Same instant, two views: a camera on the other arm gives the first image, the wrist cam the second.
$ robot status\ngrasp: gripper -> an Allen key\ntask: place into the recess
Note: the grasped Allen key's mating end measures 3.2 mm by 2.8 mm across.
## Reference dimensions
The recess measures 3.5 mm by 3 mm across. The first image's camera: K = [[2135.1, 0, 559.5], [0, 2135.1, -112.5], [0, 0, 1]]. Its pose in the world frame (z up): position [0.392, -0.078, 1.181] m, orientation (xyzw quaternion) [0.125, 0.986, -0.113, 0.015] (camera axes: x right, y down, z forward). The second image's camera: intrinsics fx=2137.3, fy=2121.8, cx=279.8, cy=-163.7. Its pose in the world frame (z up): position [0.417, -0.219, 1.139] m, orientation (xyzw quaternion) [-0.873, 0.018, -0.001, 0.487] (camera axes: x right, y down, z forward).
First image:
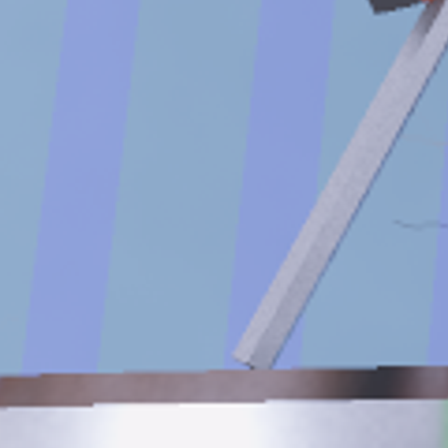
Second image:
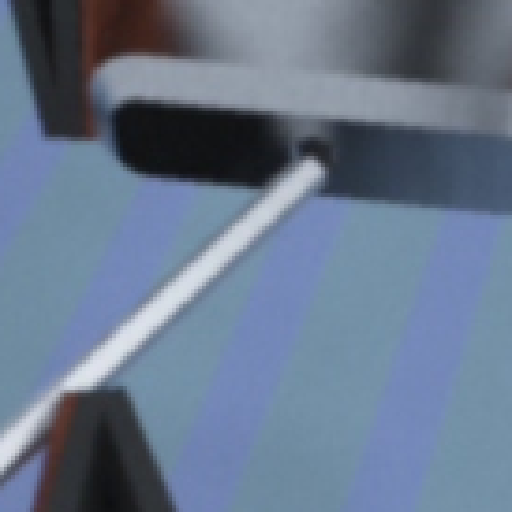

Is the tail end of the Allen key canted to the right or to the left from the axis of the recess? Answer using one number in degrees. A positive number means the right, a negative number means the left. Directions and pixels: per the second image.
-28
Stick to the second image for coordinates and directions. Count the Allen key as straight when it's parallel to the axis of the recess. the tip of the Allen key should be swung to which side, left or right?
left
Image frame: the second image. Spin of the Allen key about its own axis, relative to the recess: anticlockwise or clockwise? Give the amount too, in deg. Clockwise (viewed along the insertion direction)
Can't tell exactly from this view: probably between 16 deg clockwise and 17 deg anticlockwise. I'd look again from closer, or from another side.
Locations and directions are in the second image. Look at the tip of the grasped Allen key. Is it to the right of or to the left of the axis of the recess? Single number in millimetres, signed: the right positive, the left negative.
0
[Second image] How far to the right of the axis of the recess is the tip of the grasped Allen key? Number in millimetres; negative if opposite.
0
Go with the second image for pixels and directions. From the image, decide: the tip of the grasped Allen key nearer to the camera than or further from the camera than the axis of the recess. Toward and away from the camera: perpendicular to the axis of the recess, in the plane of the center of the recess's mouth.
further
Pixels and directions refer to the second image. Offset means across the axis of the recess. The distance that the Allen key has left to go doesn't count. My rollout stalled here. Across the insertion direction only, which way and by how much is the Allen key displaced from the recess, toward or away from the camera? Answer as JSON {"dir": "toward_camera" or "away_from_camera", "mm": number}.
{"dir": "away_from_camera", "mm": 1}
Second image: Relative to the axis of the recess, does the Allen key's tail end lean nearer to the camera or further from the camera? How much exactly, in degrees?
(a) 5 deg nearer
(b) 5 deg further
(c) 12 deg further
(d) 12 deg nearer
b
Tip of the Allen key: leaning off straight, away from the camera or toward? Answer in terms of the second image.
Toward
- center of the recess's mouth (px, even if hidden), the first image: (246, 376)
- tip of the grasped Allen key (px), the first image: (249, 367)
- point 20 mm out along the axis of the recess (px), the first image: (254, 103)
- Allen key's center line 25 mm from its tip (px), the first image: (415, 66)
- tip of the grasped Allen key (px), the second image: (312, 169)
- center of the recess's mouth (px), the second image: (313, 153)
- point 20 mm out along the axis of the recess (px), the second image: (266, 346)
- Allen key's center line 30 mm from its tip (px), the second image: (56, 405)
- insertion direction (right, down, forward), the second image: [0.19, -0.61, 0.77]
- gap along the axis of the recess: 1 mm
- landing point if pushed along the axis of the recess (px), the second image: (314, 163)
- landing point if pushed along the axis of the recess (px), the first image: (249, 378)
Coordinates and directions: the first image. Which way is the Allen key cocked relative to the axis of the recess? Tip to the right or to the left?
left
